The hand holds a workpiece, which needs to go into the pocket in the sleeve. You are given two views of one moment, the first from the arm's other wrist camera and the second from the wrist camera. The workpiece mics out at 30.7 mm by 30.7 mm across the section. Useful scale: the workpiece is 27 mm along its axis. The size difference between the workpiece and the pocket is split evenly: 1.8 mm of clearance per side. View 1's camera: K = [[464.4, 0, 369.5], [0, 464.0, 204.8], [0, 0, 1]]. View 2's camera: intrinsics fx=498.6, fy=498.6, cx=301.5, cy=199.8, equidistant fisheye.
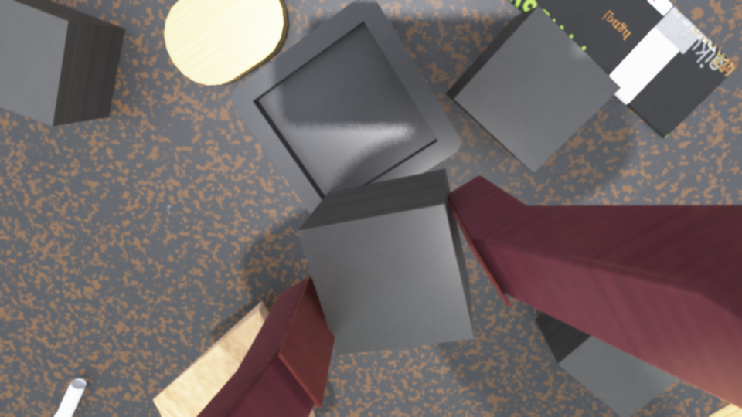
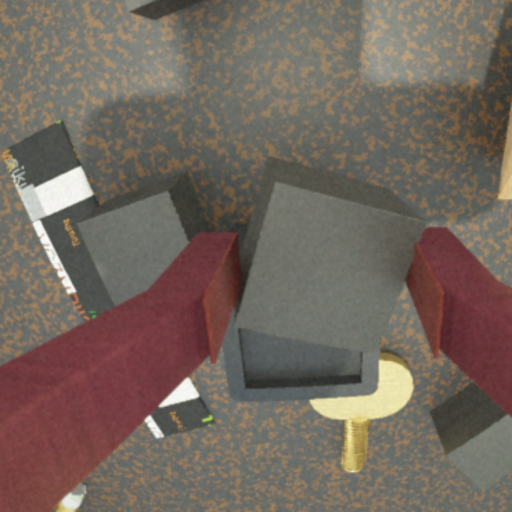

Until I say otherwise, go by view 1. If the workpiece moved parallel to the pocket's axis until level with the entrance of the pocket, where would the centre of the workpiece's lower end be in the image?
(399, 230)

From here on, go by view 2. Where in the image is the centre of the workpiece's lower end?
(311, 231)

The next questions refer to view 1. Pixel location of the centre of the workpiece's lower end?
(399, 235)

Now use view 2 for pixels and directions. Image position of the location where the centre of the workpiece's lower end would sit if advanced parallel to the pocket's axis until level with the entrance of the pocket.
(311, 226)

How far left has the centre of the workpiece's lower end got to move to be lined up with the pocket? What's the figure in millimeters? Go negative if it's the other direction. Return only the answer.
4.6

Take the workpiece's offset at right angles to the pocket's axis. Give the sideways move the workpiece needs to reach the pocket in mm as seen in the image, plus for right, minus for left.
-4.6 mm

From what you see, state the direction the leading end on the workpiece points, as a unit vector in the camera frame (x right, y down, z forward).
[-0.11, -0.26, 0.96]

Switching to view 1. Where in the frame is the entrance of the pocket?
(345, 120)

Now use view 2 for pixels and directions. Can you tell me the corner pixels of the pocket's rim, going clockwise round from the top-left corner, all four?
(232, 285), (362, 278), (361, 383), (245, 389)

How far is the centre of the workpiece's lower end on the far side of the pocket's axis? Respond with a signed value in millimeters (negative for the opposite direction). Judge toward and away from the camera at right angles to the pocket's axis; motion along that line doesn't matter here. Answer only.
-32.3

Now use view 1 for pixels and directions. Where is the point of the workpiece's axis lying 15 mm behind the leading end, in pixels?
(392, 260)

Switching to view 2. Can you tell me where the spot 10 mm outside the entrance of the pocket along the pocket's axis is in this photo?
(301, 357)

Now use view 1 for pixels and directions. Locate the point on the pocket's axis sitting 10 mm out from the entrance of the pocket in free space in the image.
(339, 125)

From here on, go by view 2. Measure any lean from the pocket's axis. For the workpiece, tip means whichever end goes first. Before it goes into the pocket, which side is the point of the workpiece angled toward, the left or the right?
It's angled toward the left.

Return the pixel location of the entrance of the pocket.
(300, 337)

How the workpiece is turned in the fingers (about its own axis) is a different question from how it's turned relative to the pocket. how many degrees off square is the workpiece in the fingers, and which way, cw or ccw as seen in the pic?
19° cw

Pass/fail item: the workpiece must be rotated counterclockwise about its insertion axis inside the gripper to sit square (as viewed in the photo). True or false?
True

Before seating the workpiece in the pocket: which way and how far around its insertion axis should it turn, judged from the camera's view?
counterclockwise 19°

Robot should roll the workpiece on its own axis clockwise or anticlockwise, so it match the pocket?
anticlockwise

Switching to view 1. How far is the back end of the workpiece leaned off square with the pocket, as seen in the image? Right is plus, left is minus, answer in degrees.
-5°

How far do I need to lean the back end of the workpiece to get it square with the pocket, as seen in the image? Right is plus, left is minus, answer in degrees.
5°
